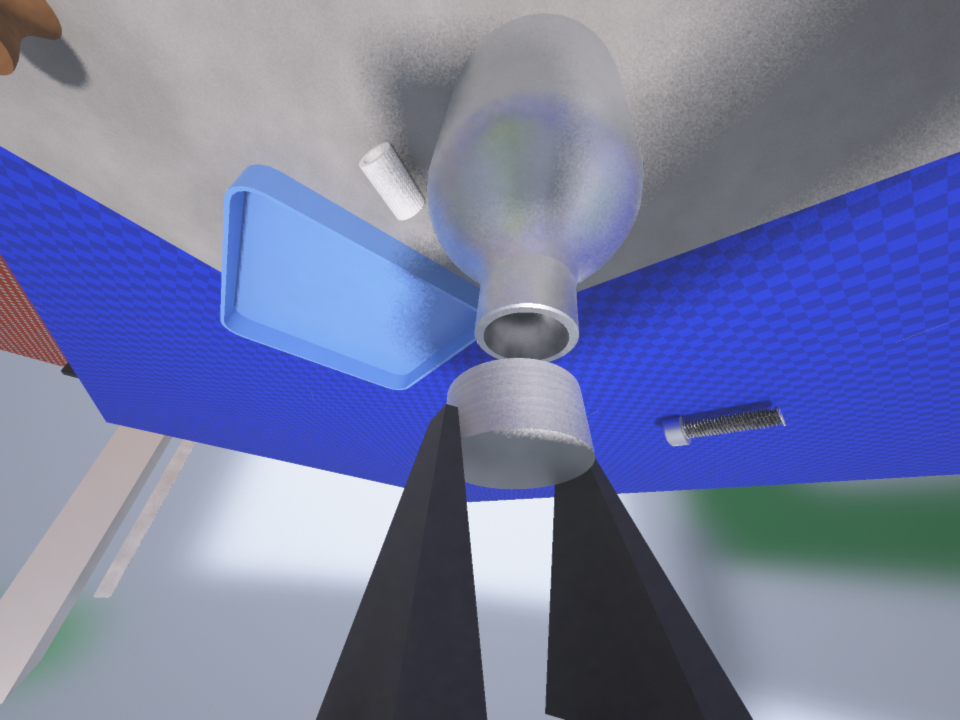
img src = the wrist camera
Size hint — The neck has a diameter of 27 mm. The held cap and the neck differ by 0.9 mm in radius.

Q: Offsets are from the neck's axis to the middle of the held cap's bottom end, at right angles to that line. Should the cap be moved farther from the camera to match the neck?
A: No

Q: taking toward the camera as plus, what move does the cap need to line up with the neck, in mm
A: +2 mm

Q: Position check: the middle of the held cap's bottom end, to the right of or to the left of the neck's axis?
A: Left

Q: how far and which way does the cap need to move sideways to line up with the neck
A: 2 mm right

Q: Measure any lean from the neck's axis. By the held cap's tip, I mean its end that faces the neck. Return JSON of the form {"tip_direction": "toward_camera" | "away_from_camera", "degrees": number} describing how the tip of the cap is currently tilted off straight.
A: {"tip_direction": "away_from_camera", "degrees": 8.4}

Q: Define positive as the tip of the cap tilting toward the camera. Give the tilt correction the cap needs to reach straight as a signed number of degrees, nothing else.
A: 8.4

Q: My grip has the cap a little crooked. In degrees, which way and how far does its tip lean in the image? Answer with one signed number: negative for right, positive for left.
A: 5.6°
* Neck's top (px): [525, 339]
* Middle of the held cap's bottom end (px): [513, 399]
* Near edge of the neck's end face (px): [527, 306]
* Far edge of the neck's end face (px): [523, 364]
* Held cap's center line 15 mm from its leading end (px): [516, 459]
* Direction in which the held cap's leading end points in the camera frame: [0.01, -0.77, 0.64]
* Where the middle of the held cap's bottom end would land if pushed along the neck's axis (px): [515, 342]
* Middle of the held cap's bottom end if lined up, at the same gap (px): [523, 396]
